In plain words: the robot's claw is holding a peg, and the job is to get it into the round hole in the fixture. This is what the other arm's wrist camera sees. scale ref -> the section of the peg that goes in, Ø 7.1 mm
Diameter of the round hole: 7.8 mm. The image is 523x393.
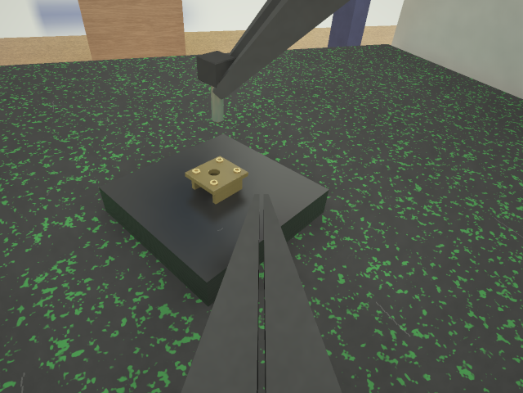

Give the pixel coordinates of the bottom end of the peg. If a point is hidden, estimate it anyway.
[217, 120]
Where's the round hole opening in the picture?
[214, 172]
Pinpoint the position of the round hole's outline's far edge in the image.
[214, 168]
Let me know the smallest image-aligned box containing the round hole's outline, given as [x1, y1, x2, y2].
[208, 168, 219, 175]
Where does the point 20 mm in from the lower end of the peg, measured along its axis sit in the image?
[217, 88]
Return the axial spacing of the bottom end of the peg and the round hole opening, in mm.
39.2
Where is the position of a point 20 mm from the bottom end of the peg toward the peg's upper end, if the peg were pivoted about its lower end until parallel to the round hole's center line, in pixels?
[217, 88]
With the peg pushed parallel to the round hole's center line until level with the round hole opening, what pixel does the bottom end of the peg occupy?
[218, 174]
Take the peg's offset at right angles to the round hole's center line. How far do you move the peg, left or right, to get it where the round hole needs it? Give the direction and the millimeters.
3.1 mm left
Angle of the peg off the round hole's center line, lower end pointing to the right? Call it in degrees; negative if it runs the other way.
0
